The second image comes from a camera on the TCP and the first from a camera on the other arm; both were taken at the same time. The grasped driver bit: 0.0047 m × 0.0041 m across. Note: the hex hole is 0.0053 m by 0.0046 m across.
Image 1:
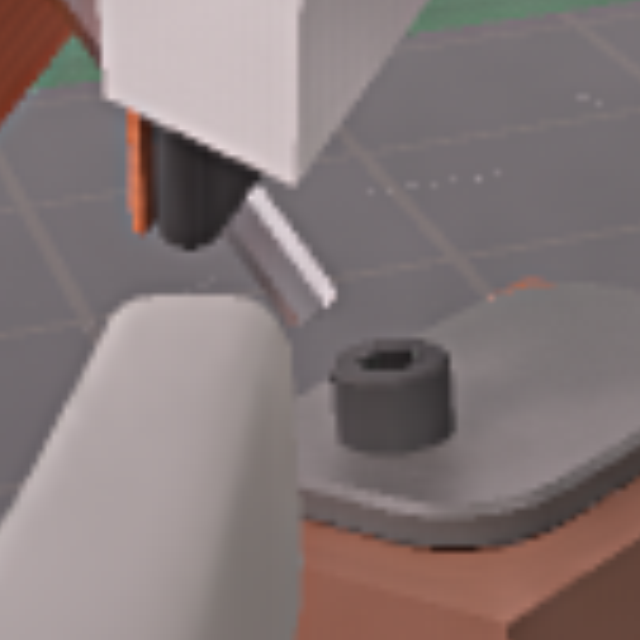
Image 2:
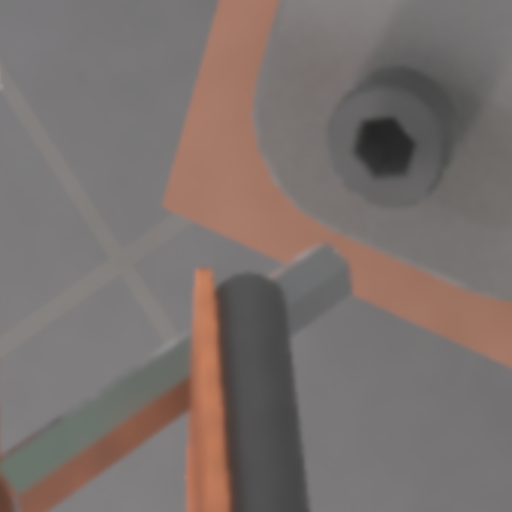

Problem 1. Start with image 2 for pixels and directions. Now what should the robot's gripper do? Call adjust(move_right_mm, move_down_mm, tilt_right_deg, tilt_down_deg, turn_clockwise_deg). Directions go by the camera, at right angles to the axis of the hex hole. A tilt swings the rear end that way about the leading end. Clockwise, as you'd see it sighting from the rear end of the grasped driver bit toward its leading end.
adjust(2.6, -7.7, 26, -11, 18)
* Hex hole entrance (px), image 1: (389, 358)
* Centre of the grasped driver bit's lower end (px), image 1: (315, 311)
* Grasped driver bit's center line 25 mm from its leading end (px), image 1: (133, 63)
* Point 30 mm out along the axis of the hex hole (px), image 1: (357, 12)
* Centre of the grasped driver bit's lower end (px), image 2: (333, 268)
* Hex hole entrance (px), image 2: (384, 147)
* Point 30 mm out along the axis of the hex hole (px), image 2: (284, 282)
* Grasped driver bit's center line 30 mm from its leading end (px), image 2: (43, 469)
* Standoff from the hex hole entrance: 7.0 mm
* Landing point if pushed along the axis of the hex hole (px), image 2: (354, 237)
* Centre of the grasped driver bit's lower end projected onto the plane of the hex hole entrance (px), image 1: (323, 390)
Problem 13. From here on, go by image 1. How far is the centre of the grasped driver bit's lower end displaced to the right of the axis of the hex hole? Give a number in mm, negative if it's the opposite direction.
-5.7
